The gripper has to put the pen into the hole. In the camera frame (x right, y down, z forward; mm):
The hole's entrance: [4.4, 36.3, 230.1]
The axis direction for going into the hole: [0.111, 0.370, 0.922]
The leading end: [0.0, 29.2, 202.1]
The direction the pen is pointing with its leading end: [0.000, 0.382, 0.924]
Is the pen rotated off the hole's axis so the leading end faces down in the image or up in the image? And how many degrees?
down, 1°
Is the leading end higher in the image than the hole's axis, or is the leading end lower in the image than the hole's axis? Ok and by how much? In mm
lower, 3.8 mm
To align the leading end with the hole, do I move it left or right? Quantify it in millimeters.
right, 1.2 mm
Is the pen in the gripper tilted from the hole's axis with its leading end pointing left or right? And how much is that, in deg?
left, 6°
